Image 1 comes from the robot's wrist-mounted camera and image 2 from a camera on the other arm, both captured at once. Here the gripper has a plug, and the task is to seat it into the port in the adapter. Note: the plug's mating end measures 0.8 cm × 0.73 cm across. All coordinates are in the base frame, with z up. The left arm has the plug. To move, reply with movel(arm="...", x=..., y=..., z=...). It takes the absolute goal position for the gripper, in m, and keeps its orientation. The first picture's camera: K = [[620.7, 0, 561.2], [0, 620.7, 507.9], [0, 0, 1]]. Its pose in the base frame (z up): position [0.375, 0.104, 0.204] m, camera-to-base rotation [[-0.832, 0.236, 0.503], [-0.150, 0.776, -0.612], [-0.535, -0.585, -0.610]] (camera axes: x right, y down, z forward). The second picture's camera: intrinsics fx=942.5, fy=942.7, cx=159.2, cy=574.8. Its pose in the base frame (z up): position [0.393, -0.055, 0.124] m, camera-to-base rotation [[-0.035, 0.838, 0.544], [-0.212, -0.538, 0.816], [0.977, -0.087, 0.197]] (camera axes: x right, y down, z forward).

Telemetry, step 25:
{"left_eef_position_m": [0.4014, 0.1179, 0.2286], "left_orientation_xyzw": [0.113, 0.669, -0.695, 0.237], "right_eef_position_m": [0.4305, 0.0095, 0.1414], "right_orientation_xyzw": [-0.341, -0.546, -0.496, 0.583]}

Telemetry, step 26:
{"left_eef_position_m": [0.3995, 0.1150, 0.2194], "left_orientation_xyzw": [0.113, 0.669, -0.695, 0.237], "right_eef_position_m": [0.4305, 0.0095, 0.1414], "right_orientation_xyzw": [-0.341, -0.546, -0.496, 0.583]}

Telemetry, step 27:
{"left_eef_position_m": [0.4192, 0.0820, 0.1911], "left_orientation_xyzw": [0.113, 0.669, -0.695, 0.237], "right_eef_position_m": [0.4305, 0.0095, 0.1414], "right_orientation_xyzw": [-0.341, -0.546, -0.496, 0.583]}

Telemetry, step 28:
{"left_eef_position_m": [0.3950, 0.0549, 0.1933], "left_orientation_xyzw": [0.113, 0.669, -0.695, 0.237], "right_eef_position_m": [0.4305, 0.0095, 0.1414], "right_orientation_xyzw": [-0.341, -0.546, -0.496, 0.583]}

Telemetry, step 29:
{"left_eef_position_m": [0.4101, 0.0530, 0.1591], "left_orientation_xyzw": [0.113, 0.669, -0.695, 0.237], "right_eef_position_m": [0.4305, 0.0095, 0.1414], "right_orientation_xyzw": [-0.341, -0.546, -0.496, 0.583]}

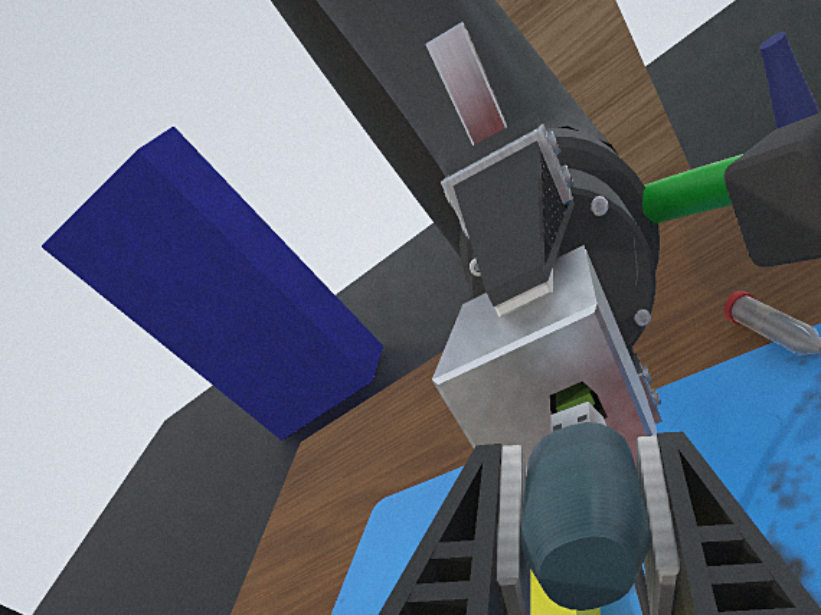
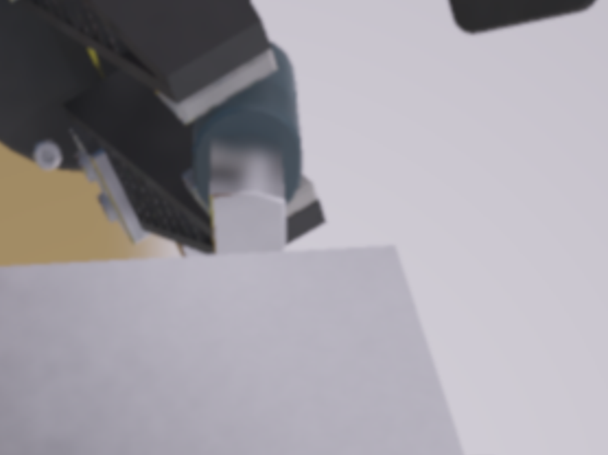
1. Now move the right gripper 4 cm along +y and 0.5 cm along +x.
movel(arm="right", x=0.4355, y=0.0495, z=0.1414)
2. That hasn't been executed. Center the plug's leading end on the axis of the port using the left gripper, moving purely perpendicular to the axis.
movel(arm="left", x=0.4120, y=0.0543, z=0.1553)
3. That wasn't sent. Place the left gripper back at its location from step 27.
movel(arm="left", x=0.4192, y=0.0820, z=0.1911)
